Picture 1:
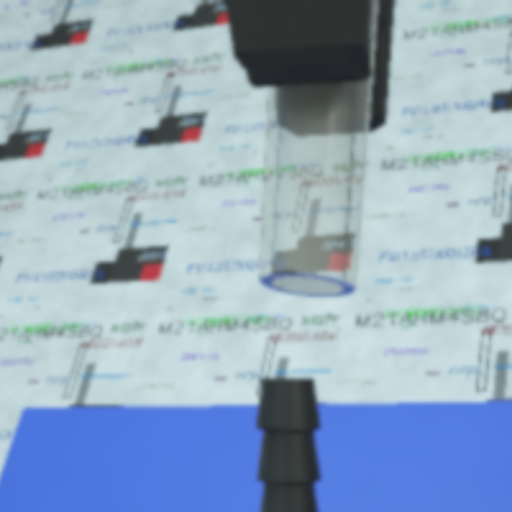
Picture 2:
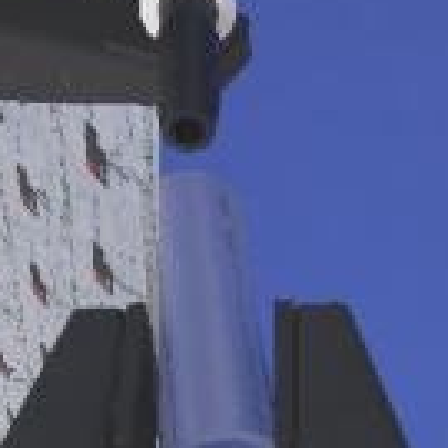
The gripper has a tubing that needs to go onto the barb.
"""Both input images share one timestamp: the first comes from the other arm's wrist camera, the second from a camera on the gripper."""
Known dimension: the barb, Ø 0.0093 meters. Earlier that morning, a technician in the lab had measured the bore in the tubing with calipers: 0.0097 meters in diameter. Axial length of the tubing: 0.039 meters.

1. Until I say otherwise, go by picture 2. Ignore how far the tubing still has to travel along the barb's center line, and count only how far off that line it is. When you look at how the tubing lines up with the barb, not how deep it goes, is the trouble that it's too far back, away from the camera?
Yes
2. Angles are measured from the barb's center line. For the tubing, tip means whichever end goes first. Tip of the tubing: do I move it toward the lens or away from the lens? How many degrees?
Away from the lens, 3°
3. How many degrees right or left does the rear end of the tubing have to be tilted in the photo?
5° left.
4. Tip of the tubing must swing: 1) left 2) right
2
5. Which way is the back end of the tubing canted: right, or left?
It's canted right.
